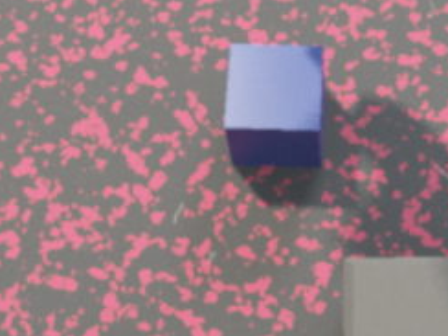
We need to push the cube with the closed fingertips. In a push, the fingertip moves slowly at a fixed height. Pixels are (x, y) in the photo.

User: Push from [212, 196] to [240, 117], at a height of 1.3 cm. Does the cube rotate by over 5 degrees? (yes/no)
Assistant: yes
